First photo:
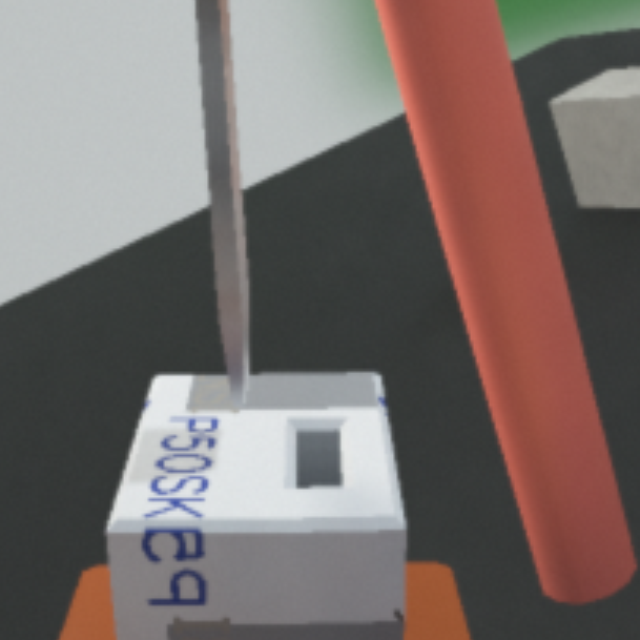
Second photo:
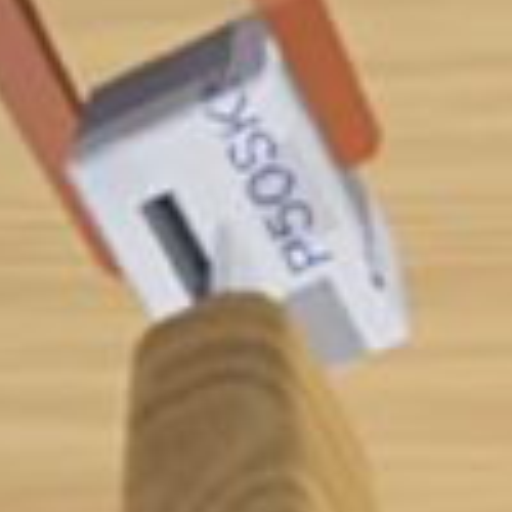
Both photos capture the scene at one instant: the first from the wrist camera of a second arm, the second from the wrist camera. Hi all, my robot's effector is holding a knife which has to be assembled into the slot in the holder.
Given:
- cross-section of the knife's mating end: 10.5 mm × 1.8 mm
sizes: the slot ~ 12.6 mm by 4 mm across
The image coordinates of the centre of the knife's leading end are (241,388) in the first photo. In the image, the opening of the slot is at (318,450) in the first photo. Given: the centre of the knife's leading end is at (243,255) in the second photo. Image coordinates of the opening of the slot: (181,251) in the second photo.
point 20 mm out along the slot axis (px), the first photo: (314,223)
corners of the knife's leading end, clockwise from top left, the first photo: (238,371), (249,370), (244,407), (233,407)
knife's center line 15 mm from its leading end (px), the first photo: (228,217)
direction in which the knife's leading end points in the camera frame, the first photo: [0.06, 0.98, 0.18]
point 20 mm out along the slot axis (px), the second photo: (171,331)
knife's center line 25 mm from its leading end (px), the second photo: (249,357)
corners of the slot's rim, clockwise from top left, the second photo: (135,207), (169,191), (227,294), (193,310)
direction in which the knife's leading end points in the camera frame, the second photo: [-0.04, -0.23, 0.97]
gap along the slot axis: 5 mm
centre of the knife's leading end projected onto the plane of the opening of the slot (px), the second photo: (244,236)
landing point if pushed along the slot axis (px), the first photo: (243,444)
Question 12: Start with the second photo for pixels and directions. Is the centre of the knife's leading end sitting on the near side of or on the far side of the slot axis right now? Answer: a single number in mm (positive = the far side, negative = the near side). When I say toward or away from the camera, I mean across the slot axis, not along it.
-2
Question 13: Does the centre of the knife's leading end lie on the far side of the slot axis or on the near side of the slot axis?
near side
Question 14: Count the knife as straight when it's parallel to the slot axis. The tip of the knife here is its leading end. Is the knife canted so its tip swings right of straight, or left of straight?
Left
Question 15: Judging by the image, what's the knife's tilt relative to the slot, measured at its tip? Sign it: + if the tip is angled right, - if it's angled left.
-2.0°
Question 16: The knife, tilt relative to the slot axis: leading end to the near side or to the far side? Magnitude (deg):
1.2° to the far side
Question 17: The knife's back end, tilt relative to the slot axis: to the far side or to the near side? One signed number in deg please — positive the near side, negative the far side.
1.2
